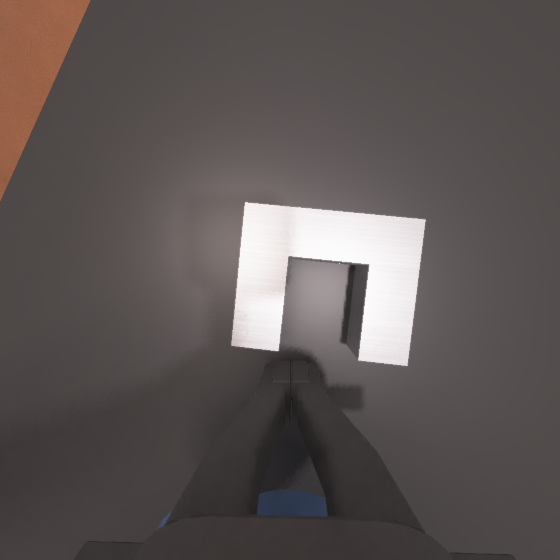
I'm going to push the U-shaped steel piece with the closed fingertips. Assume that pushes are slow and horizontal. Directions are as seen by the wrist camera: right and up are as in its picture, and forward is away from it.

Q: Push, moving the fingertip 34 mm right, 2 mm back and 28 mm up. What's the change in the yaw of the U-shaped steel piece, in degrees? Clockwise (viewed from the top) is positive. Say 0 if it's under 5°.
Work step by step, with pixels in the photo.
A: The push goes from (290, 379) to (364, 320).
In the photo, it goes mostly right.
The center of mass is at (323, 273).
The push's line passes below the center of mass.
Pushing right, below the center of mass, turns it counterclockwise.
Answer: -26

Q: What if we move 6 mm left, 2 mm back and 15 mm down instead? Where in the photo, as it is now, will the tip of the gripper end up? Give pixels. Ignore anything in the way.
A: (277, 412)
